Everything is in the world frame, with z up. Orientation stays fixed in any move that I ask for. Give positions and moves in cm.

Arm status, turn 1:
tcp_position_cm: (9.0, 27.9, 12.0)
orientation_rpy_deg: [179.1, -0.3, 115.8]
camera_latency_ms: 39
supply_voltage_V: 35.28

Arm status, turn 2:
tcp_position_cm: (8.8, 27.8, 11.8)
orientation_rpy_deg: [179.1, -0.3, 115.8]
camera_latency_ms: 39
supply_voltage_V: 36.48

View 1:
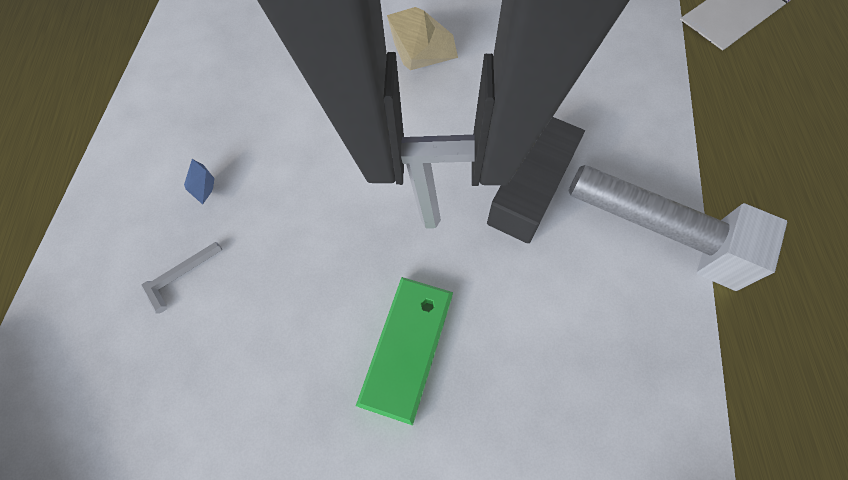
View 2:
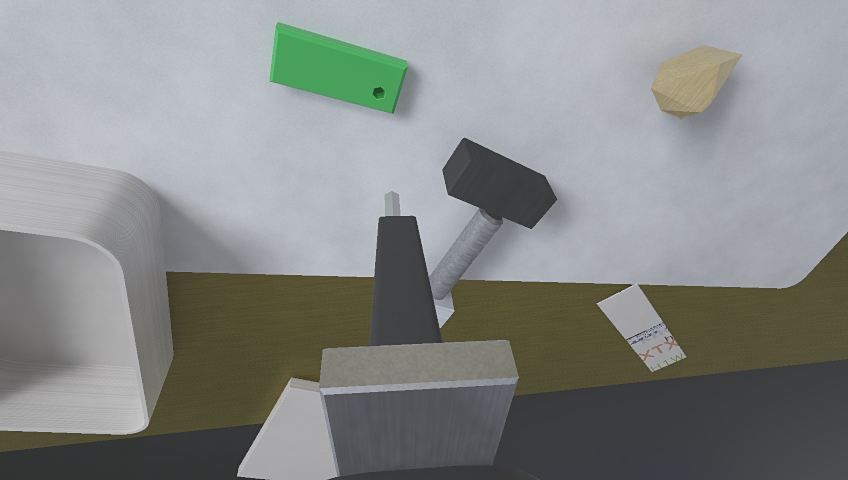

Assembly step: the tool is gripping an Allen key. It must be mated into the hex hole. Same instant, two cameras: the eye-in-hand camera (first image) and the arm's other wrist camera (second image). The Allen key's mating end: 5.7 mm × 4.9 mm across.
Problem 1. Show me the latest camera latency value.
39 ms
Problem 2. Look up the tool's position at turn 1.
(9.0, 27.9, 12.0)
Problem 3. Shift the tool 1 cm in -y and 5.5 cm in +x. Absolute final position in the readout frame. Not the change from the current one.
(14.3, 26.8, 11.8)
